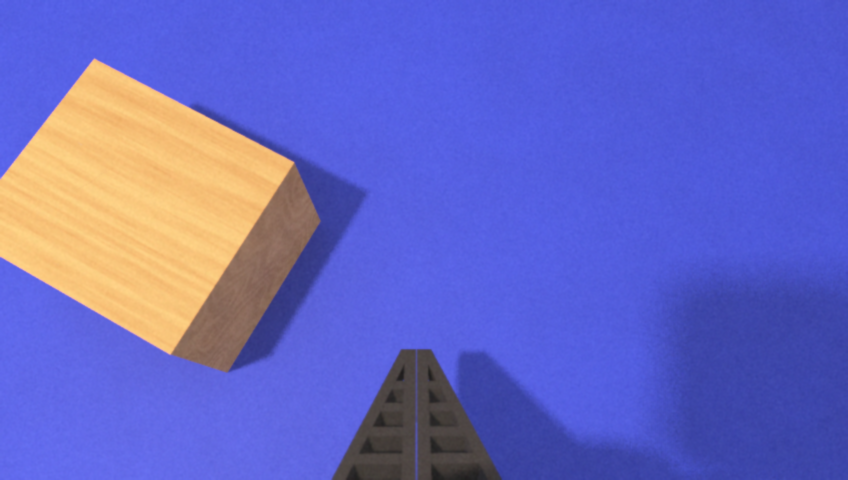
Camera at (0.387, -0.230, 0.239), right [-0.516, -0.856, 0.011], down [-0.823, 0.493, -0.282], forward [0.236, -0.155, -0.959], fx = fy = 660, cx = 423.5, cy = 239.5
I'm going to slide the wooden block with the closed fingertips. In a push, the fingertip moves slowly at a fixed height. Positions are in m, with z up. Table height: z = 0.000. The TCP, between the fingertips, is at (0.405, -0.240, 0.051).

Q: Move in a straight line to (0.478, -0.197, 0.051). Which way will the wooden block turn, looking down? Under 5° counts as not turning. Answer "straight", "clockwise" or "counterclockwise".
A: straight

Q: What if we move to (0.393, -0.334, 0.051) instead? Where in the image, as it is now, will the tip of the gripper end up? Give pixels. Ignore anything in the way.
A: (703, 229)

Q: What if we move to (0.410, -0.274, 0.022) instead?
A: (494, 301)

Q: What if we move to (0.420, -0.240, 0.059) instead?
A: (388, 304)

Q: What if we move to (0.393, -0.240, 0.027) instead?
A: (435, 396)

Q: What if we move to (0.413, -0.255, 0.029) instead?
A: (442, 320)

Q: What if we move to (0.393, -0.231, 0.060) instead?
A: (407, 410)

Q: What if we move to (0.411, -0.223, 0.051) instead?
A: (352, 369)
